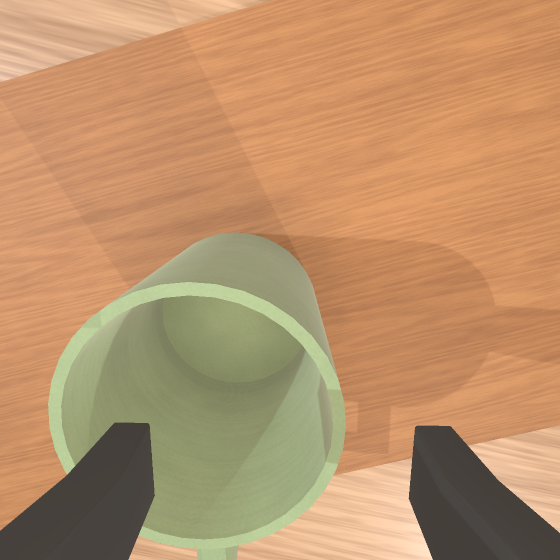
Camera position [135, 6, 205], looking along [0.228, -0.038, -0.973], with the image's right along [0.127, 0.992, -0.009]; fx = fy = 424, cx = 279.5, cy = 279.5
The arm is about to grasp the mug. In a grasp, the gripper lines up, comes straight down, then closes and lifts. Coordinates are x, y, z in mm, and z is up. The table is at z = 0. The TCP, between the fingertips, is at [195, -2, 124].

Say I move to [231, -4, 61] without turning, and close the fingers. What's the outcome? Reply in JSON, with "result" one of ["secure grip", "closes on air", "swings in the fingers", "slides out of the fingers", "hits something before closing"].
{"result": "hits something before closing"}

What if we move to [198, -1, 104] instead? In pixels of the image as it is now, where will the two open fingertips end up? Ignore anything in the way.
[183, 420] and [397, 423]
